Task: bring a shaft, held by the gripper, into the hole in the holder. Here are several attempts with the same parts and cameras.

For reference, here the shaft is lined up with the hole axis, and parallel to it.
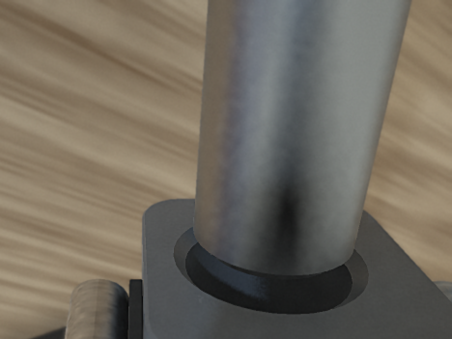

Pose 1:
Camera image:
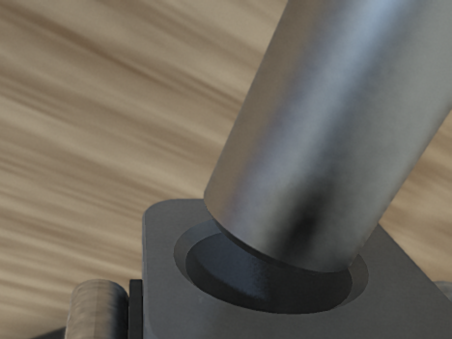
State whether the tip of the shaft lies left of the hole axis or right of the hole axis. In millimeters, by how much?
0 mm
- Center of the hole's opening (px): (267, 256)

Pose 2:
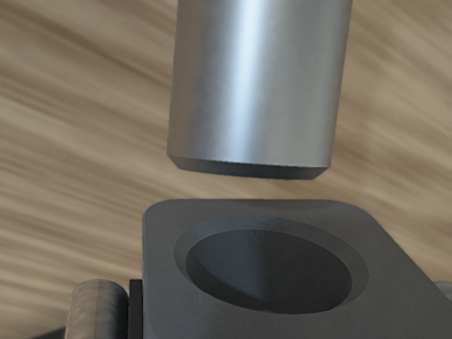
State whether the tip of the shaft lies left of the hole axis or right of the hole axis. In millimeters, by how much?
Left, 5 mm
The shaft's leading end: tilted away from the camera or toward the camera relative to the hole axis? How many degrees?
Toward, 18°
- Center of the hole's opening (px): (267, 256)

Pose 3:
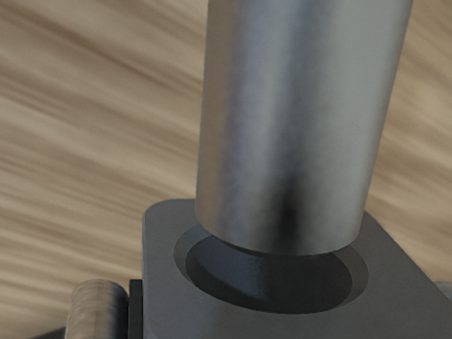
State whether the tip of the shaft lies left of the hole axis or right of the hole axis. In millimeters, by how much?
0 mm
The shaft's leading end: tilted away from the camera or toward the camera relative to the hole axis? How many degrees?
0°
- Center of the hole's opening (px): (267, 256)

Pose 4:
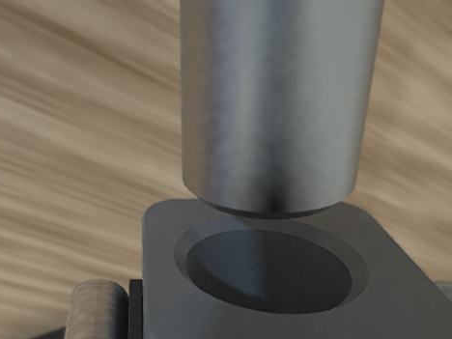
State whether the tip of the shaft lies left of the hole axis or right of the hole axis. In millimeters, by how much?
Left, 2 mm
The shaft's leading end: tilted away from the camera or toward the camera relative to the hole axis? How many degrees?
Away, 1°
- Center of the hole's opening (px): (267, 256)

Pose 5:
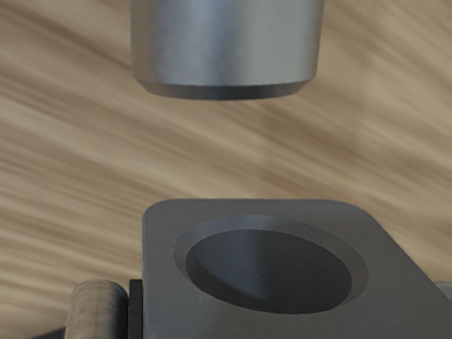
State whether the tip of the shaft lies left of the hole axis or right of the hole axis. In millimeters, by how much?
Left, 10 mm
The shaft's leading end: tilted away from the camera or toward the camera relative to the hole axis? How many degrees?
Toward, 4°
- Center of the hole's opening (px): (267, 256)

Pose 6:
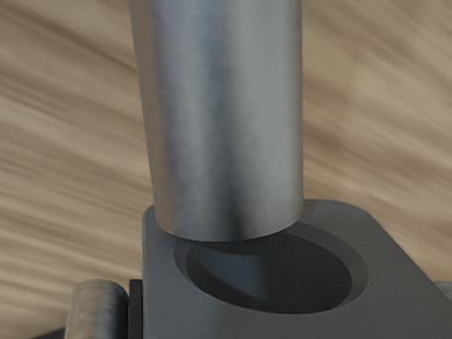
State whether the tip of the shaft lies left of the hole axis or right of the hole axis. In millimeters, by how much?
Left, 7 mm
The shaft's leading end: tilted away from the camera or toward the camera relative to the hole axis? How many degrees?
Toward, 3°
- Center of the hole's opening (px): (267, 256)

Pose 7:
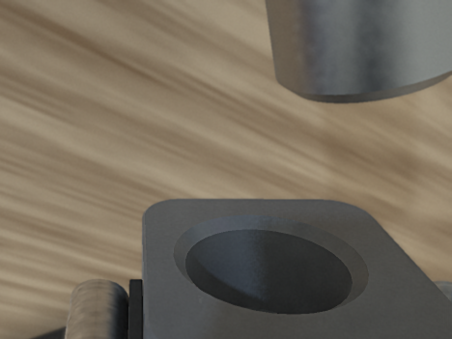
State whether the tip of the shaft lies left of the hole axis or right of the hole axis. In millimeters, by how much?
Right, 10 mm
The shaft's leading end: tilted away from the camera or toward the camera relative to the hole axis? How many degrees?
Away, 9°
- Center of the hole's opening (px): (267, 256)
